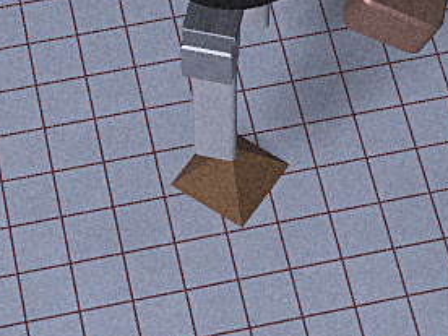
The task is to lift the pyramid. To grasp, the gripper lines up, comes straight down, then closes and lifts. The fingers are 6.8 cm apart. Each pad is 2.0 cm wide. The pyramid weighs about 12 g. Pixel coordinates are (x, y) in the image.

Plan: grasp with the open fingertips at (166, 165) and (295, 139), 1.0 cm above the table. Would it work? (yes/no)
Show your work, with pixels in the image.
Way in: clear.
The fingers overlap it by 1.7 cm from their tips.
They meet a corner or a slope.
That's too steep for friction to hold.
Answer: no
